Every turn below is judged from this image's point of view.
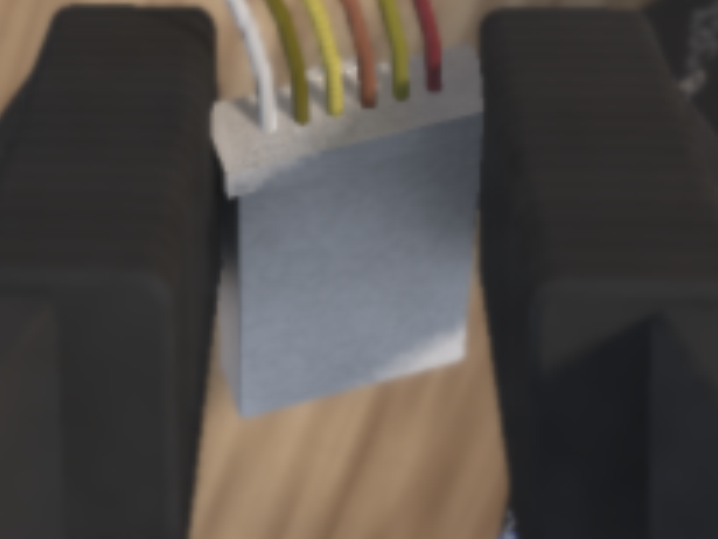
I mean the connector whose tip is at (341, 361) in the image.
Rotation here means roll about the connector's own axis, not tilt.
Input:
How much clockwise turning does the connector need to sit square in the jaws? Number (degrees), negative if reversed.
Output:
+19
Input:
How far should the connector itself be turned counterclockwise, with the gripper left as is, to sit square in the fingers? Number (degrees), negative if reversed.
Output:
-19
